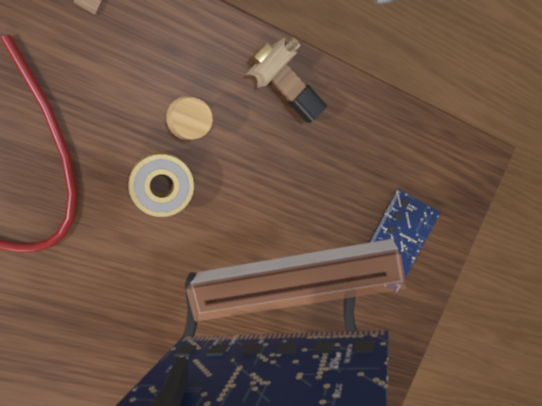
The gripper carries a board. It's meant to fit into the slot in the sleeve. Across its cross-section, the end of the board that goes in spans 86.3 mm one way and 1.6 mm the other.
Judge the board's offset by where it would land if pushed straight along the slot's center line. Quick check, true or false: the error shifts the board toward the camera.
False

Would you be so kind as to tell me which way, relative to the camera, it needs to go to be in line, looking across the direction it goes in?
Toward the camera

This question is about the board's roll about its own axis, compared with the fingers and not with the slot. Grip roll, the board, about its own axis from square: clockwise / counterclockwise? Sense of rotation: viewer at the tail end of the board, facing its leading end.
counterclockwise

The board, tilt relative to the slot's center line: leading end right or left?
right

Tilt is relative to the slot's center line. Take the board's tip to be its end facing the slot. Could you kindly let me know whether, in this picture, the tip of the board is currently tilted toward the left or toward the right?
The tip is tilted toward the right.

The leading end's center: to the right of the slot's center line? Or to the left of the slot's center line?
left

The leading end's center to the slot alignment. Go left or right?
right

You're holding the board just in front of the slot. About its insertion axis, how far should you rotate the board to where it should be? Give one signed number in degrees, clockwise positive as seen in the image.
-2°

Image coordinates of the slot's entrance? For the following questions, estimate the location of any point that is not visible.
(293, 289)

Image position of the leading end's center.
(278, 335)

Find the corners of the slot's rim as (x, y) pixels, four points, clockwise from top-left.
(208, 300), (382, 272), (383, 276), (209, 304)

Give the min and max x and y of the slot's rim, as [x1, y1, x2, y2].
[208, 272, 383, 304]

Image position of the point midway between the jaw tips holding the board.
(256, 372)

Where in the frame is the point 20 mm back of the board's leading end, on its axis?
(264, 361)

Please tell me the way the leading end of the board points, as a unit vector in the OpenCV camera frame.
[0.27, -0.18, 0.95]

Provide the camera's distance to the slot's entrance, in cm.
21.0 cm

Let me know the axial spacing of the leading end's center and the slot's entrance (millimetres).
31.2

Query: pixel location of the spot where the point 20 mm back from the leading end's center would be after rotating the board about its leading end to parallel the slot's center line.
(273, 363)

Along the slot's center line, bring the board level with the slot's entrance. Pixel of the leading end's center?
(283, 301)
